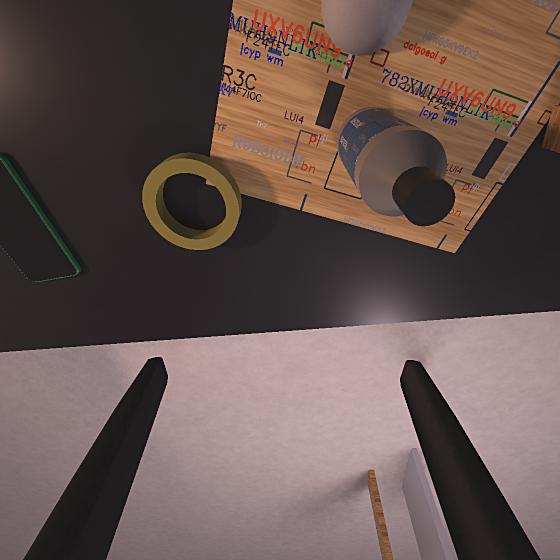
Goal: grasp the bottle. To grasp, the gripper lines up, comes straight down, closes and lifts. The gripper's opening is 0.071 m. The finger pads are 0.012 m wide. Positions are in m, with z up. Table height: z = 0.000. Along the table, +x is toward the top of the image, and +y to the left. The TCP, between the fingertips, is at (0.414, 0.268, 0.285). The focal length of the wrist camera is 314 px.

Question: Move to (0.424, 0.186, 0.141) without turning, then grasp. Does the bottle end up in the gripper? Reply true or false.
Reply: true
